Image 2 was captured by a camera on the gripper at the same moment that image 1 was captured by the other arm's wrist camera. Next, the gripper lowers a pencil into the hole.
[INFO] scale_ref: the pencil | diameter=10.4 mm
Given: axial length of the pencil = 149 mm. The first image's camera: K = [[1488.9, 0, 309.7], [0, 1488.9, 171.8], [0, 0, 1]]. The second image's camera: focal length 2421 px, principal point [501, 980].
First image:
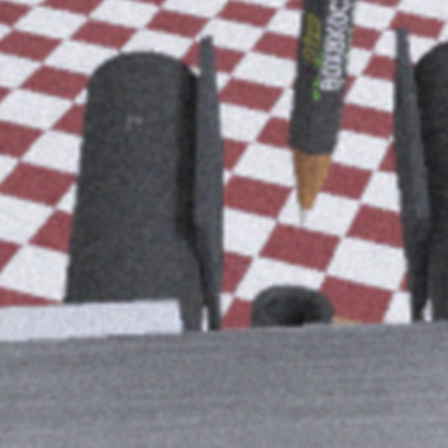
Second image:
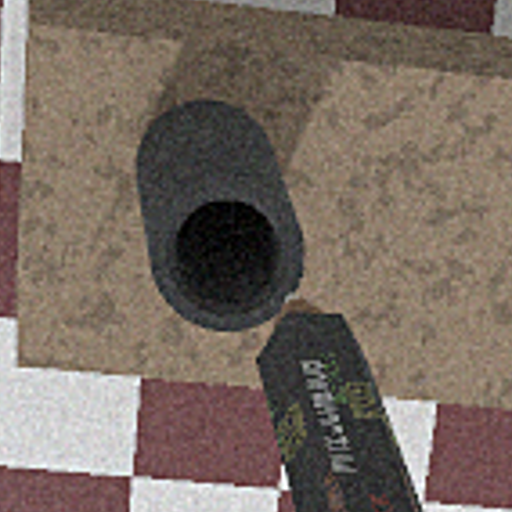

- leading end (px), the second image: [292, 298]
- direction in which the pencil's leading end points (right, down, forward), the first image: [-0.10, 0.85, 0.51]
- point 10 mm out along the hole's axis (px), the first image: [297, 265]
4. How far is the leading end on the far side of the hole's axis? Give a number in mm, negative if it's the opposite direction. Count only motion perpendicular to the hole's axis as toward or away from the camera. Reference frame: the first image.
5
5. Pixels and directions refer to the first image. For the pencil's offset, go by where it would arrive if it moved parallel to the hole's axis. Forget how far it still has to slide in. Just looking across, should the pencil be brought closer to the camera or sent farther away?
closer
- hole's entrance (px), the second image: [227, 255]
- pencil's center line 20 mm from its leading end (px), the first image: [313, 136]
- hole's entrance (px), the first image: [292, 307]
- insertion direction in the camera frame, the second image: [-0.17, -0.54, 0.82]
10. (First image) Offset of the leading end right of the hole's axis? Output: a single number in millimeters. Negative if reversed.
0
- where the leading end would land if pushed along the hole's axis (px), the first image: [295, 292]
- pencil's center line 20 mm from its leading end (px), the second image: [313, 366]
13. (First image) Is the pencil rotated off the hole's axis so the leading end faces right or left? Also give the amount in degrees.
0°
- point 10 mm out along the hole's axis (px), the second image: [235, 284]
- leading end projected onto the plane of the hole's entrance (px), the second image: [277, 252]
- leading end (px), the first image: [303, 226]
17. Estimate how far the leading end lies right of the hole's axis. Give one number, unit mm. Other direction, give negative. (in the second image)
5
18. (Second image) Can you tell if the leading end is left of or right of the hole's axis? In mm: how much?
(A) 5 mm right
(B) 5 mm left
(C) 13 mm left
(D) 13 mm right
A
